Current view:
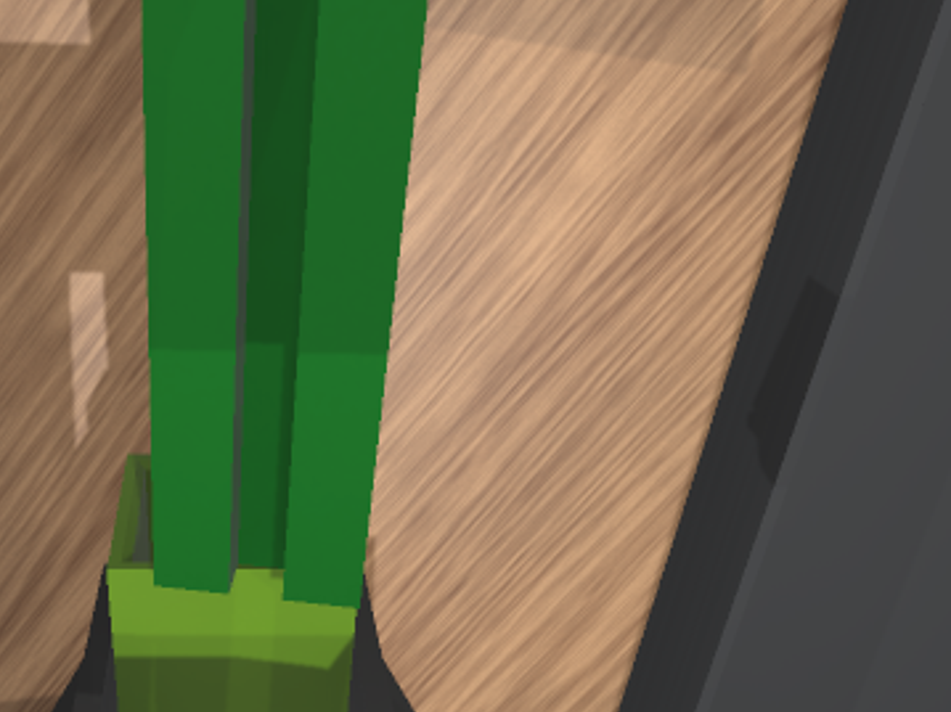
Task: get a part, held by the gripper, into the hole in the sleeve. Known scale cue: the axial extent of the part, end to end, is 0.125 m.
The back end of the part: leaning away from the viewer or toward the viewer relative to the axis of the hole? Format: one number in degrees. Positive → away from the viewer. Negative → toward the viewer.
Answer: 1
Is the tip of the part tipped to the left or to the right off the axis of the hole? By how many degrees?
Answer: Left, 1°
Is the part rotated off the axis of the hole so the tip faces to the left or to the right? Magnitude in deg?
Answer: Left, 1°
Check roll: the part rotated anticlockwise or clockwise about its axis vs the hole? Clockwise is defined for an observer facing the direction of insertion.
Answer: Clockwise
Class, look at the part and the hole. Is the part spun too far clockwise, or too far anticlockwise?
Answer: clockwise
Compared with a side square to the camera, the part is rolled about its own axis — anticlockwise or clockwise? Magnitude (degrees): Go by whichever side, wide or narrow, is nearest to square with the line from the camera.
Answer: Clockwise, 6°
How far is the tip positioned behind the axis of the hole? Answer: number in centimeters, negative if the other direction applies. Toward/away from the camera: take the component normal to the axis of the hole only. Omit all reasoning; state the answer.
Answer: -0.88
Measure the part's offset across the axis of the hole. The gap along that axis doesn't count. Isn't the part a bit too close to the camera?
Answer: Yes
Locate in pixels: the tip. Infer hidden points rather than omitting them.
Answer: [269, 544]
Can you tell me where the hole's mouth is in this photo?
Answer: [233, 506]
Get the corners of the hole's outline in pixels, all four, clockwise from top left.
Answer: [144, 462], [321, 462], [335, 557], [130, 557]
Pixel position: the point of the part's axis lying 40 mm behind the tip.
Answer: [290, 127]
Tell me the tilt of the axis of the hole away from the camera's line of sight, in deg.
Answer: 60°
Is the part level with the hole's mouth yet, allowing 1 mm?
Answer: Yes
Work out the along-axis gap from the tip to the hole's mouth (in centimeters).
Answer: 0.05 cm
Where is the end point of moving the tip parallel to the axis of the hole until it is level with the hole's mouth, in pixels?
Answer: [269, 549]
